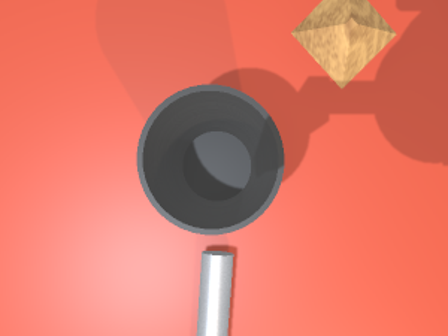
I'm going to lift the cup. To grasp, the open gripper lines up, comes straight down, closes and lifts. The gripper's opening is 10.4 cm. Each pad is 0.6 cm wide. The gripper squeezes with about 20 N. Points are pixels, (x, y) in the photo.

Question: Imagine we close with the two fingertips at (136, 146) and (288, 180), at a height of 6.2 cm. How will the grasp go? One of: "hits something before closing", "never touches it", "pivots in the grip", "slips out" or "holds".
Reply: holds
